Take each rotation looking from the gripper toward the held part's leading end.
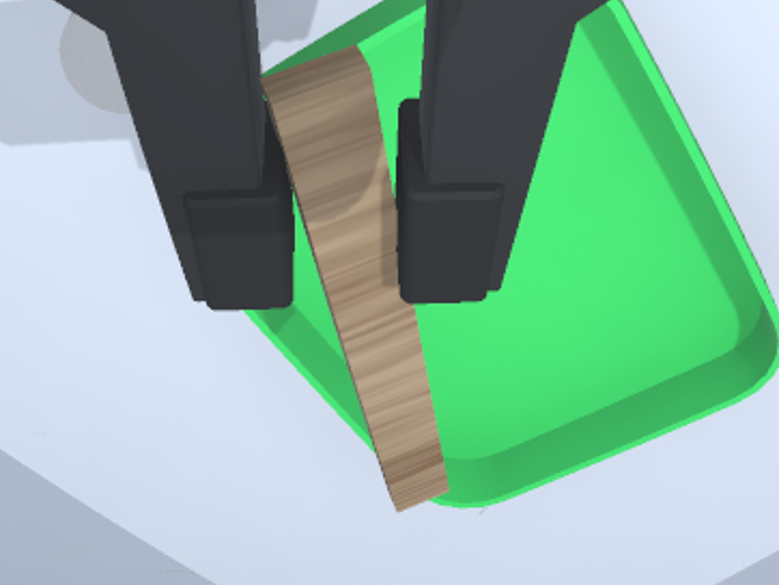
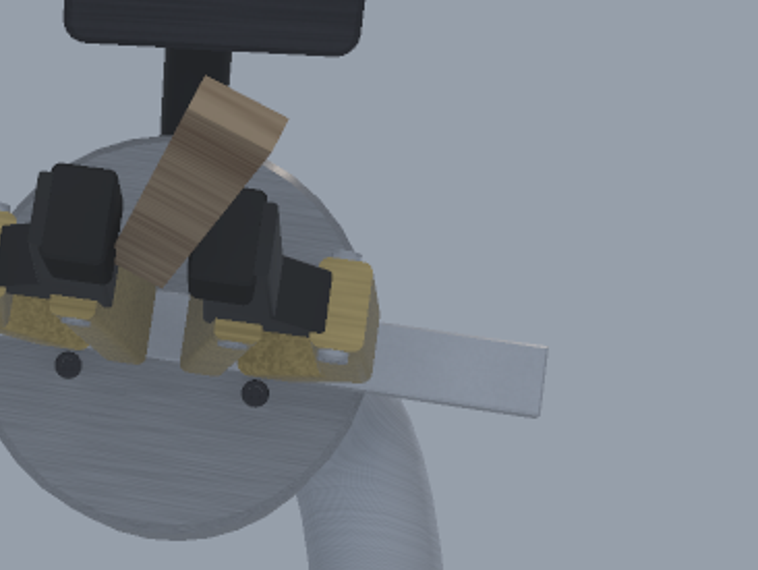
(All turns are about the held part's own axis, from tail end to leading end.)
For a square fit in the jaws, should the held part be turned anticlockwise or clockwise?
Clockwise

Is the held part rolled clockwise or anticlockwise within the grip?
Anticlockwise
